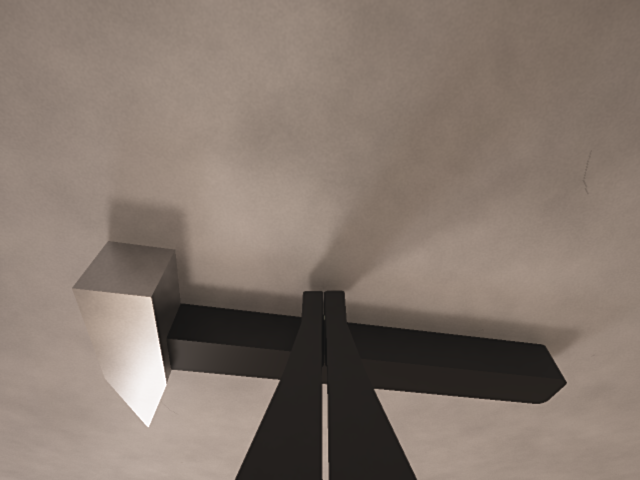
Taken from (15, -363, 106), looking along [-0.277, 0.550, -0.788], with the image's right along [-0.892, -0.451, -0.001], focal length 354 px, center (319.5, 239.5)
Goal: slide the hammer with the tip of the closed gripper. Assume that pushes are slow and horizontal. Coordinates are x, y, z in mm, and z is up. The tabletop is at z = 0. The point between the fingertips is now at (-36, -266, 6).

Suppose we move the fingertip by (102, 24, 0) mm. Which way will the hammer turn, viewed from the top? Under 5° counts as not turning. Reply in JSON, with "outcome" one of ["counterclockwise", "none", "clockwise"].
{"outcome": "counterclockwise"}

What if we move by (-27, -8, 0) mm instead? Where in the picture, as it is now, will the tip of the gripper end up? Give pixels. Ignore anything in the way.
(389, 306)
